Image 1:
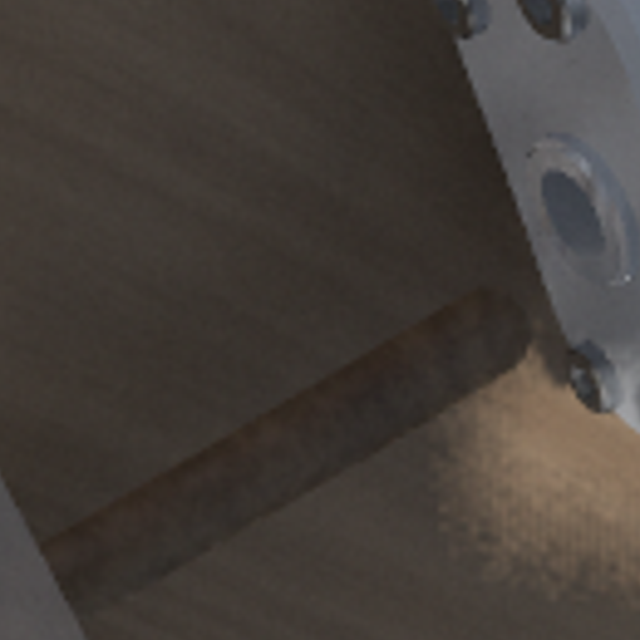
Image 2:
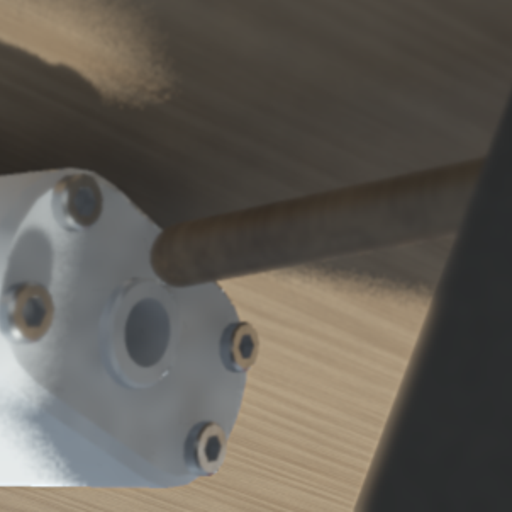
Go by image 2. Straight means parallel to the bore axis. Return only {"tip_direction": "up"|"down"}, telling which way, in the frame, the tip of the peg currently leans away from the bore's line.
{"tip_direction": "down"}

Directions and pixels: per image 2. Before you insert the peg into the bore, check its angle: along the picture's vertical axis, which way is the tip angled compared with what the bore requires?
Down

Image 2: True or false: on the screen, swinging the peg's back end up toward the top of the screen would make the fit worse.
True

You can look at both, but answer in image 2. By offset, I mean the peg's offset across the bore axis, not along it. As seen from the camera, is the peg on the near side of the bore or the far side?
near

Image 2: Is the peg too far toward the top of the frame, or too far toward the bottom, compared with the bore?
Too far toward the top

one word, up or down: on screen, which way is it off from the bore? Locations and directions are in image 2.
up

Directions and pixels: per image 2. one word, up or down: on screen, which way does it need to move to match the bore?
down
